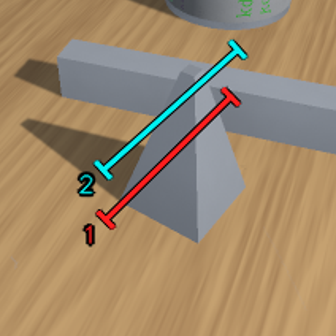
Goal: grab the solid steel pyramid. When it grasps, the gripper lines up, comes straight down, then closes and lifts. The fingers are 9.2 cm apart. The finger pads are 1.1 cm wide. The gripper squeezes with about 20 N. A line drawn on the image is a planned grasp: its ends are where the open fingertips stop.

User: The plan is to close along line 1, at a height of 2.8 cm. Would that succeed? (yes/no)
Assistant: yes
